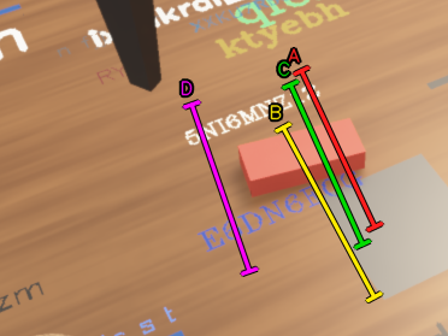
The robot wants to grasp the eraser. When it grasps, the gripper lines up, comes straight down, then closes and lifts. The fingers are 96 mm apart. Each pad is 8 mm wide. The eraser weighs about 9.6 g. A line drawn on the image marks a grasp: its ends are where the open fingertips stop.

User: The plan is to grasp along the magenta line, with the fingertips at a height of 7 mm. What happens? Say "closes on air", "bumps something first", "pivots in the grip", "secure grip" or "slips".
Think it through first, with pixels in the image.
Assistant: Open fingertips: (191, 104) and (249, 271)
Way in: clear.
Between the pads: nothing. They close 8 mm to the side of it.
Answer: closes on air
